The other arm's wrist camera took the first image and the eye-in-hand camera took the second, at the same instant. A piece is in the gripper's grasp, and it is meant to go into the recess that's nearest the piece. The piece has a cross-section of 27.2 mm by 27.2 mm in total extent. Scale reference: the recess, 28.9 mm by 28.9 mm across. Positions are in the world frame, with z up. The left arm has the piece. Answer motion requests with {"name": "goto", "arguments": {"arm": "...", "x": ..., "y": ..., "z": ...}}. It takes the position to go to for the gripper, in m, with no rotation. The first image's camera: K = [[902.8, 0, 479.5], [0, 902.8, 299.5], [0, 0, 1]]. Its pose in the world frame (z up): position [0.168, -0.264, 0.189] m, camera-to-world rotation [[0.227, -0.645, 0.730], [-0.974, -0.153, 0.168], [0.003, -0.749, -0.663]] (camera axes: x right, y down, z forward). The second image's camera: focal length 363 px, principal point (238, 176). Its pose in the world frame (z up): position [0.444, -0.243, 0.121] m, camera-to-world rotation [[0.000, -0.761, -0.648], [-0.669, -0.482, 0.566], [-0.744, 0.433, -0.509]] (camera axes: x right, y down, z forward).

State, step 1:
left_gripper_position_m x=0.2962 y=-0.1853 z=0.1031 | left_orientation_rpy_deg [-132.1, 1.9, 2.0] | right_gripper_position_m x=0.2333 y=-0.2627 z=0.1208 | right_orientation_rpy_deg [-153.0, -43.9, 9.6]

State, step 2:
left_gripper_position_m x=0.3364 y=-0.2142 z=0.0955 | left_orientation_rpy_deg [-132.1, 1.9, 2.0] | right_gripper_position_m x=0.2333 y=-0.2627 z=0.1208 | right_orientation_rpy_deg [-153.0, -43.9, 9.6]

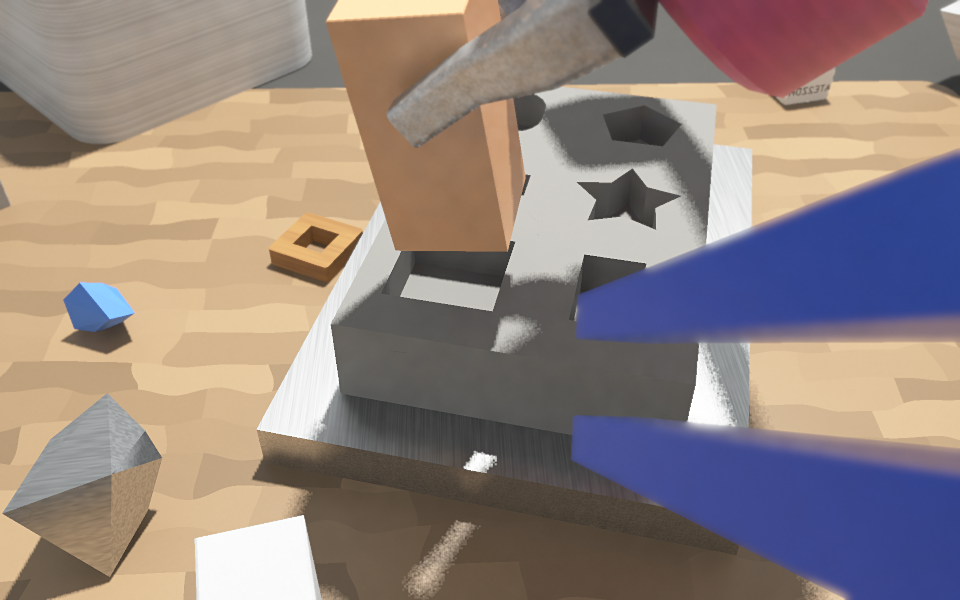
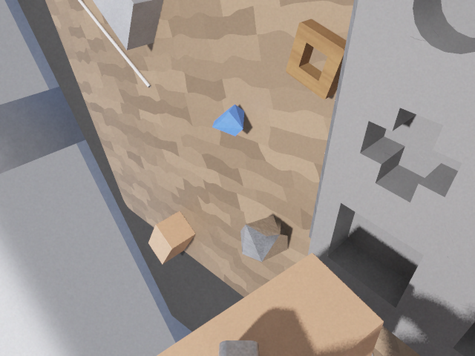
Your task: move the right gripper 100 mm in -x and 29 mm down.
{"name": "goto", "arguments": {"arm": "right", "x": 0.1333, "y": -0.2627, "z": 0.0918}}
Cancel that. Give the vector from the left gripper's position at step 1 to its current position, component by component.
x=0.0402 y=-0.0289 z=-0.0076
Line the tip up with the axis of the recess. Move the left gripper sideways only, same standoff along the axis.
{"name": "goto", "arguments": {"arm": "left", "x": 0.3401, "y": -0.2099, "z": 0.0955}}
